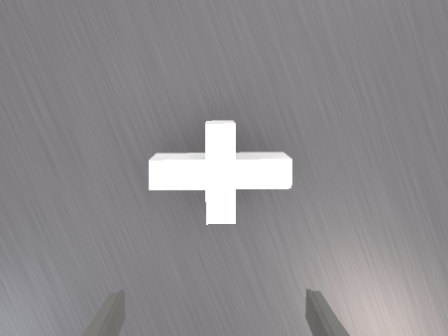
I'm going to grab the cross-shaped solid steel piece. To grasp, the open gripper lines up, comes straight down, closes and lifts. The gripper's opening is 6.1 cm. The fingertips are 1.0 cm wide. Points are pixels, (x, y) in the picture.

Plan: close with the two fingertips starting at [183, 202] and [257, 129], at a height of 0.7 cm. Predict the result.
It's held firmly, and lifts cleanly.
